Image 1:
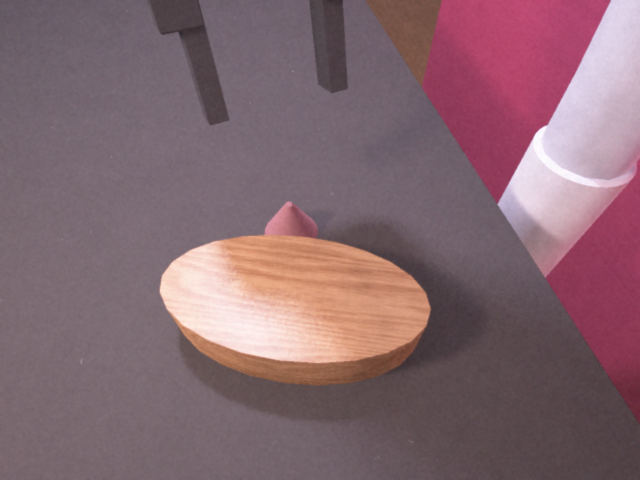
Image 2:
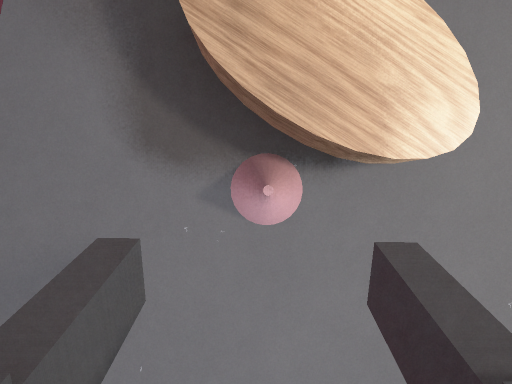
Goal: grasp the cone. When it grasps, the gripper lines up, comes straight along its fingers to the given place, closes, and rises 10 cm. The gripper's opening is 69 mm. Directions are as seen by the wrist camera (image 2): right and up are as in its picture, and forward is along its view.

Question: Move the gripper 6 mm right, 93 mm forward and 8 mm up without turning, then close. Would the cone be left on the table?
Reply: Yes.

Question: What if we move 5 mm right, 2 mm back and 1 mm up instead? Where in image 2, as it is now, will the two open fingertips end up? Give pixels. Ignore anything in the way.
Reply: [158, 266] and [388, 269]
